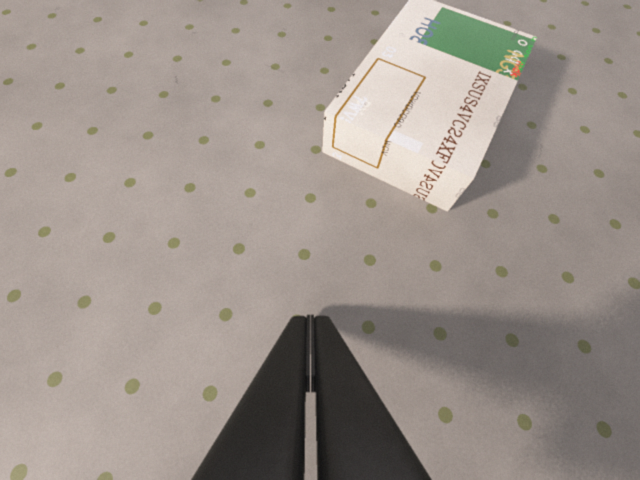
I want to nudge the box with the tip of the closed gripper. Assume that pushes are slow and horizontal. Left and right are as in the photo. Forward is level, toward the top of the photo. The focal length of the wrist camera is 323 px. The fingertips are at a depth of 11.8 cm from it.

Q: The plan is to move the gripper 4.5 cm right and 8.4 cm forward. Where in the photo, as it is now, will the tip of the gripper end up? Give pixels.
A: (407, 141)

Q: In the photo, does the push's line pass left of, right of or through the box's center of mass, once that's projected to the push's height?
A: Through it

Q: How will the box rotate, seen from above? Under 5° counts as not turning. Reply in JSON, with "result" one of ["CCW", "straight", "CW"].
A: {"result": "straight"}

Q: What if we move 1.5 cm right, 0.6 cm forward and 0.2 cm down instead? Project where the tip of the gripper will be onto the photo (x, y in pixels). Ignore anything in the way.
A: (350, 306)

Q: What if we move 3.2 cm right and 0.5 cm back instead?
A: (399, 335)
